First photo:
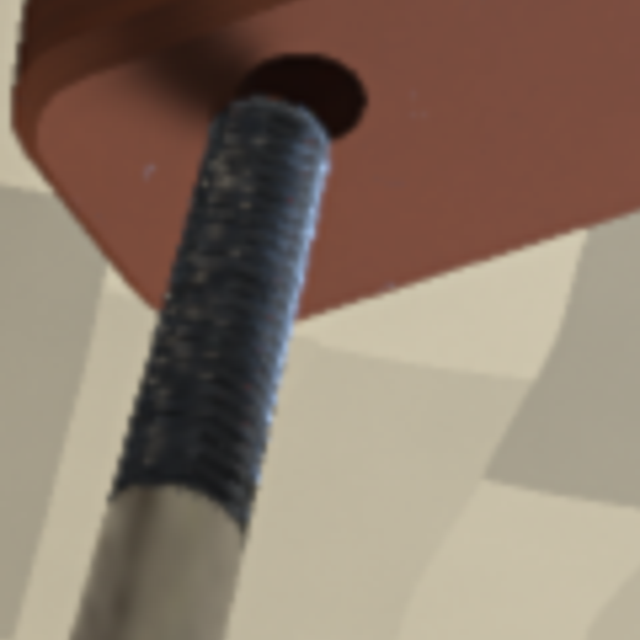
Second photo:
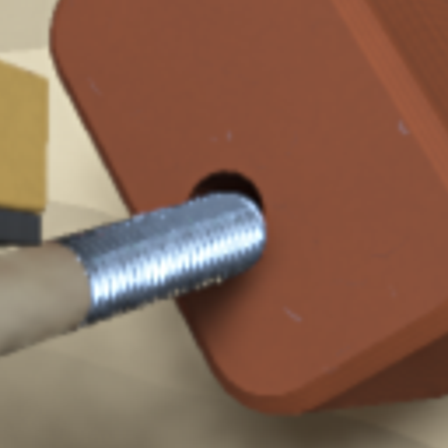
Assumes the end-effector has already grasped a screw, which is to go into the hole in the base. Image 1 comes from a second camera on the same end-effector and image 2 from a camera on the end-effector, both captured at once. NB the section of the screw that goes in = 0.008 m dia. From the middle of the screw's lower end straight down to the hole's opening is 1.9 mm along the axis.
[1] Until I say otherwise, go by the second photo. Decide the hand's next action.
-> Swing the screw's rear end 10.3° toward the top of the picture, pivoting on its tip. Move the screw 1.7 mm toward the top of the picture and 1.9 mm to the far side. Then guide it straight in.
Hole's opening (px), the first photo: (301, 100)
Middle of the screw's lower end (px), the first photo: (270, 139)
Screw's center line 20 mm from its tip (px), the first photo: (208, 390)
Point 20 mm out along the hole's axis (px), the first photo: (307, 353)
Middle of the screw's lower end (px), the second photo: (230, 233)
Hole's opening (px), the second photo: (223, 214)
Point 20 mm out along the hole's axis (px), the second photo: (107, 205)
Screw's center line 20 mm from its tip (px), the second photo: (114, 268)
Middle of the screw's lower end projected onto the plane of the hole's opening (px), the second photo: (239, 234)
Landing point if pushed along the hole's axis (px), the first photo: (270, 118)

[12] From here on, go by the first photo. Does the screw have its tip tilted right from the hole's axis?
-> Yes

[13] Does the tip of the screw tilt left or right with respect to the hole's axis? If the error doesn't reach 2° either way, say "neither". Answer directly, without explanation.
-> Right

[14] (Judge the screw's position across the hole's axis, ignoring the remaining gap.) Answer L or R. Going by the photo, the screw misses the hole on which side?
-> L

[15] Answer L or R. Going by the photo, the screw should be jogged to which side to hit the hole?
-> R
